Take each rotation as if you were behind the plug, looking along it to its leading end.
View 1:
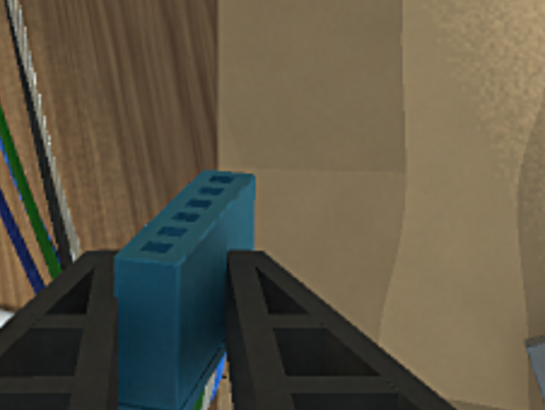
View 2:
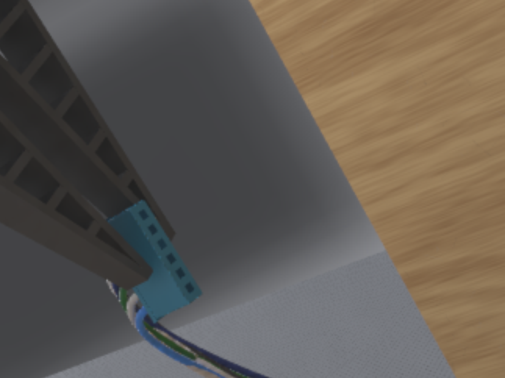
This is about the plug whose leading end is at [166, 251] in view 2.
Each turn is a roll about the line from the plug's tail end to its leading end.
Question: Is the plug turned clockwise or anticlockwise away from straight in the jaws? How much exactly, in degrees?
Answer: 18.4° anticlockwise
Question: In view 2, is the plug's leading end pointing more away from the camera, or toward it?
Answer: toward
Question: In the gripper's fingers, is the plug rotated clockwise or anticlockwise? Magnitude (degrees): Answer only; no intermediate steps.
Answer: 18.4° anticlockwise
